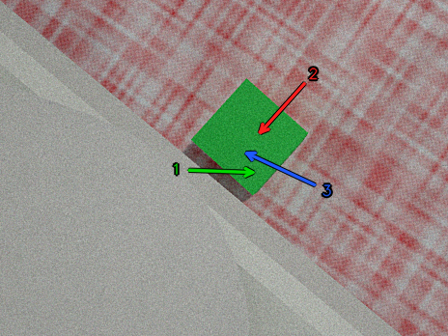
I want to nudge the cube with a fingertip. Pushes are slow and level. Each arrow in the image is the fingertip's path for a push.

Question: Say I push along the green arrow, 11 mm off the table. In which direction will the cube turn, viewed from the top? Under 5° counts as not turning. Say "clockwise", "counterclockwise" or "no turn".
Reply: counterclockwise
